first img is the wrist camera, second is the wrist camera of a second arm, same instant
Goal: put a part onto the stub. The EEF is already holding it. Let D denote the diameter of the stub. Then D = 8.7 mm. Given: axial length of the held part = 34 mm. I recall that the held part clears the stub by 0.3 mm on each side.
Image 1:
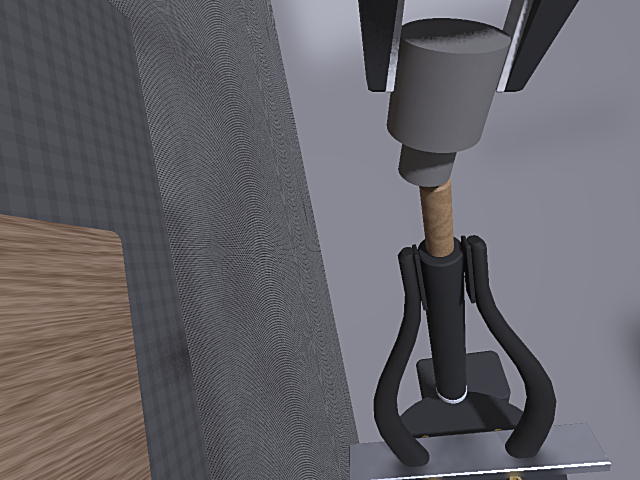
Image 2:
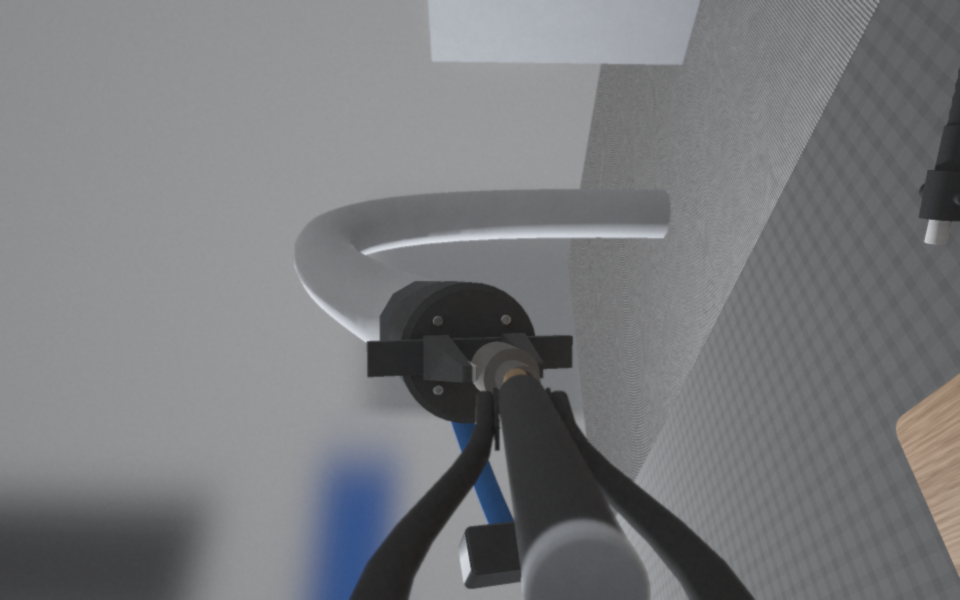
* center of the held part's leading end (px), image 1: [423, 172]
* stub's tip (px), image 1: [434, 180]
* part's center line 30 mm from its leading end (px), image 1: [448, 54]
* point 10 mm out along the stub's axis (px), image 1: [432, 149]
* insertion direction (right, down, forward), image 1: [0.25, 0.69, 0.68]
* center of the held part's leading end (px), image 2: [523, 384]
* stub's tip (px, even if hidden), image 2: [516, 380]
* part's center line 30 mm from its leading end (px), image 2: [499, 370]
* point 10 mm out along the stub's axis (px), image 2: [514, 375]
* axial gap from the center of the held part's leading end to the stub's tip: 5.1 mm
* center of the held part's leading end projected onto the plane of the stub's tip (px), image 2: [524, 386]
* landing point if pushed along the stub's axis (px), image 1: [425, 187]
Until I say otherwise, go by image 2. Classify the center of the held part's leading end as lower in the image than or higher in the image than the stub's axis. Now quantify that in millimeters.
lower, 2.3 mm
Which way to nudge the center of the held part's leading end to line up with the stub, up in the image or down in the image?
up
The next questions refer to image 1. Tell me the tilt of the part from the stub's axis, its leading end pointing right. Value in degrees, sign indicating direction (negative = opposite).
-15
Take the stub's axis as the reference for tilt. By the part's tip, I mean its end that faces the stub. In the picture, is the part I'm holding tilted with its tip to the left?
Yes
